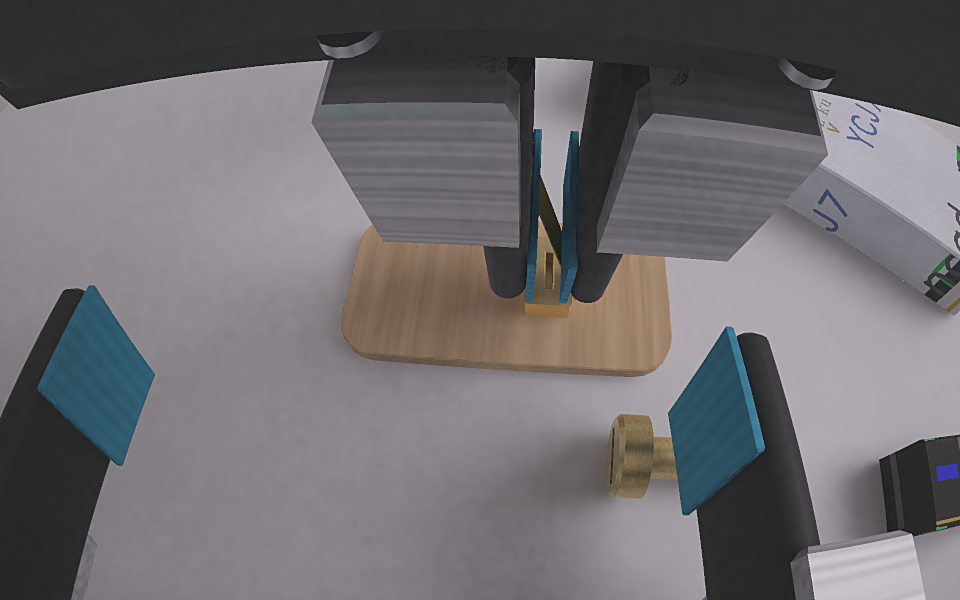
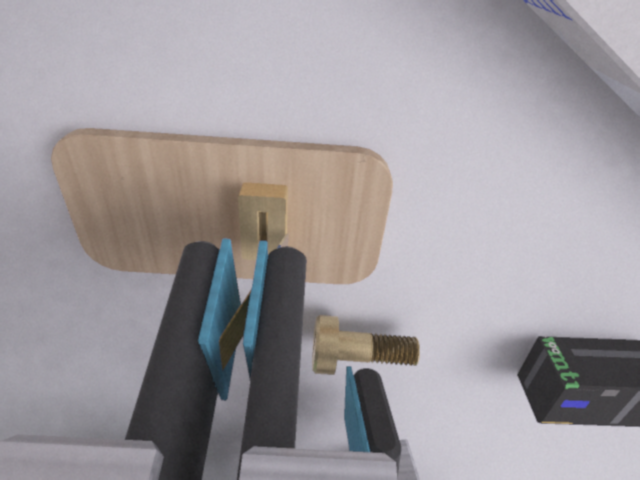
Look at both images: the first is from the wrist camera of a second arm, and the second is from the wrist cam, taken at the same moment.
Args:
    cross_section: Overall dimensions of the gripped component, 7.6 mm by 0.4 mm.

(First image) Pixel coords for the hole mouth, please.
(549, 269)
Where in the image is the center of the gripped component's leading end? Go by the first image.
(574, 284)
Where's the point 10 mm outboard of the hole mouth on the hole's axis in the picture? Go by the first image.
(552, 241)
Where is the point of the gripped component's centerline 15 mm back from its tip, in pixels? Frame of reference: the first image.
(558, 242)
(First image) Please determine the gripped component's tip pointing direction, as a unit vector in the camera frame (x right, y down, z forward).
[0.33, 0.48, 0.81]
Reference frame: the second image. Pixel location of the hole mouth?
(262, 230)
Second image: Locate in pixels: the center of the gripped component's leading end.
(287, 247)
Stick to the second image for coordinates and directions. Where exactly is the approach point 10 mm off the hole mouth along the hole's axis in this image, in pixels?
(255, 262)
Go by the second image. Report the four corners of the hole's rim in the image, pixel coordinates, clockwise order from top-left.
(258, 212), (266, 213), (266, 247), (259, 246)
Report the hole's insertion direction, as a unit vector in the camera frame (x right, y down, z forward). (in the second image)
[0.02, -0.60, 0.80]
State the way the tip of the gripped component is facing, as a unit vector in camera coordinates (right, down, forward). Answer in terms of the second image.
[0.31, -0.57, 0.76]
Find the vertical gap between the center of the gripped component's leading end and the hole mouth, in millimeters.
0.7 mm
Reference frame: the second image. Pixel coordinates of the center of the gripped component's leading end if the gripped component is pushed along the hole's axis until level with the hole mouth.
(287, 245)
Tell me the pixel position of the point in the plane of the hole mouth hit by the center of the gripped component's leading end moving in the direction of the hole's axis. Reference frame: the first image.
(574, 286)
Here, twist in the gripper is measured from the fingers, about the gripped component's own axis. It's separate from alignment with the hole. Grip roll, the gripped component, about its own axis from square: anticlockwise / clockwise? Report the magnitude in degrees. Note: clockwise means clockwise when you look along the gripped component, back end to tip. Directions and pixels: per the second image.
0°
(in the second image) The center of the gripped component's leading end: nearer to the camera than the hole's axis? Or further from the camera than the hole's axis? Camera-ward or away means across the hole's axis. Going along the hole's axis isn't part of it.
Further
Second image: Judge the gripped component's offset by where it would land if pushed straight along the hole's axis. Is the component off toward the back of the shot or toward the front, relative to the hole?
Toward the back
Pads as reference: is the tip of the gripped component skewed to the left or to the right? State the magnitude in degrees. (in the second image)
Right, 17°
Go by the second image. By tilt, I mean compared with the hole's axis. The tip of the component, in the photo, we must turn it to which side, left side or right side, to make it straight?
left
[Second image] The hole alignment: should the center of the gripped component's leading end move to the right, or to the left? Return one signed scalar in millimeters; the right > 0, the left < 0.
-5.6
